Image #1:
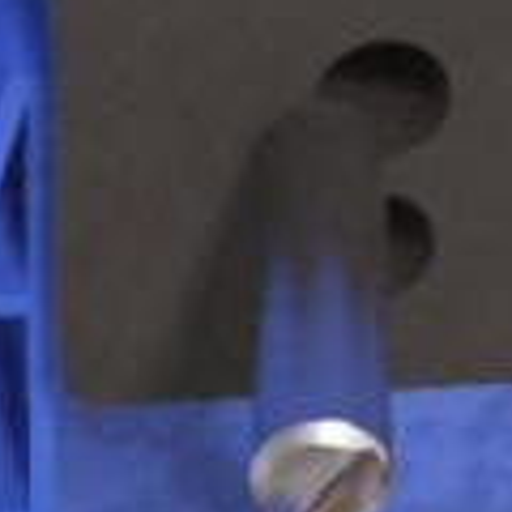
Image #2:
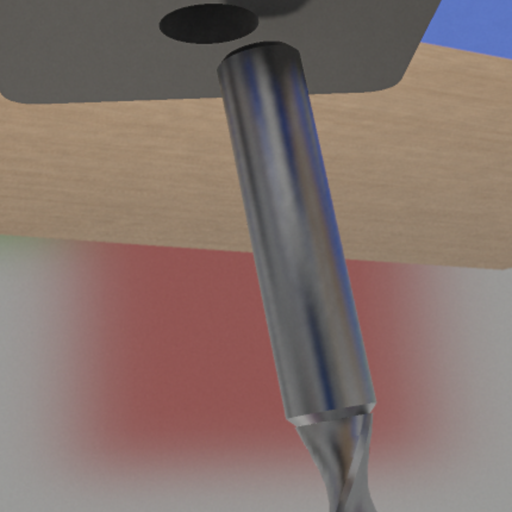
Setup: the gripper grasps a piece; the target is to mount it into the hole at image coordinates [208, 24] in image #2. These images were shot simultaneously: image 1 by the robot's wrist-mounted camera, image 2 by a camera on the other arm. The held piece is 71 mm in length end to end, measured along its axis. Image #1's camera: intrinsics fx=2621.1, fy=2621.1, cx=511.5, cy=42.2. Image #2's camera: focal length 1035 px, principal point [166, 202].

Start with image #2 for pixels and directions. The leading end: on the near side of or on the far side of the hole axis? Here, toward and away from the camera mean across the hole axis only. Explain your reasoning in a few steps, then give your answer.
Image #2: leading end at [256, 55], hole at [208, 24]
Image #1: leading end at [324, 144], hole at [381, 100]
Let g be the gap along the axis, d the offset away from image #2's camera, and s the offset to the right in image #2
s ≈ 4.1 mm
In image #2 it looks 2.8 mm out along the axis: 0.92 g + 0.4 d - 0.01 s = 2.8
In image #1 it looks 1.6 mm out along the axis: 0.57 g - 0.79 d - 0.23 s = 1.6
Solving: g = 3.4 mm, d = -0.8 mm
So: near side
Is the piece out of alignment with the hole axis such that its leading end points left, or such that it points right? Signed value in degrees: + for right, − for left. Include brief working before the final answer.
Leading end at [256, 55]
30 mm back along its center line: [328, 397]
If it were straight, that would be at [272, 403]
The difference has a component of 55.8 px right
At about 12.45 px/mm, that's 55.8 / 12.45 = 4.5 mm
Its rear end leans asin(4.5 / 30) = 9° that way, so its leading end points left
So: -9
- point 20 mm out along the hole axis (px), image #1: [438, 292]
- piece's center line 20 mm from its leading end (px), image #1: [323, 344]
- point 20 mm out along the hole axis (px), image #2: [216, 244]
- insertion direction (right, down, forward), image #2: [-0.02, -0.97, 0.24]
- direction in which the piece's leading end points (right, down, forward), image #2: [-0.17, -0.96, 0.24]
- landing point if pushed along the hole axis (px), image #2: [254, 19]
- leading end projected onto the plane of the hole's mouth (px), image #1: [317, 113]
